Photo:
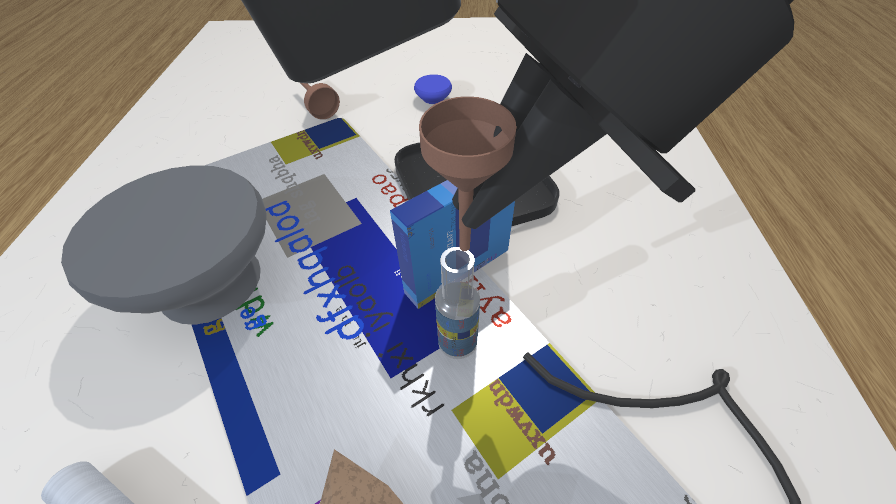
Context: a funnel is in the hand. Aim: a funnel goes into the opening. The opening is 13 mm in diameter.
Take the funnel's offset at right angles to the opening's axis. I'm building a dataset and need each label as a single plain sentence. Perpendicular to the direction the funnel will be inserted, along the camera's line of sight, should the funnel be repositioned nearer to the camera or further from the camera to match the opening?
It should be repositioned nearer to the camera.

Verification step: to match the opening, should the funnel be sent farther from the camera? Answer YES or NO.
NO

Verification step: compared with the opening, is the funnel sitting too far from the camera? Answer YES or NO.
YES

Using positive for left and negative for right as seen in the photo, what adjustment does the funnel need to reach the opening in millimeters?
+3.7 mm

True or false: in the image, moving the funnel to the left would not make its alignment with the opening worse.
True

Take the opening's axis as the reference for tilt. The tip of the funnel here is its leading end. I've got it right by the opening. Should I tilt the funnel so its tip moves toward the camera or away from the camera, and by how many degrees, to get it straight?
Tip toward the camera, 3°

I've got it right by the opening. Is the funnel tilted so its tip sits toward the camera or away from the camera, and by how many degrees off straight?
Tip away from the camera, 3°
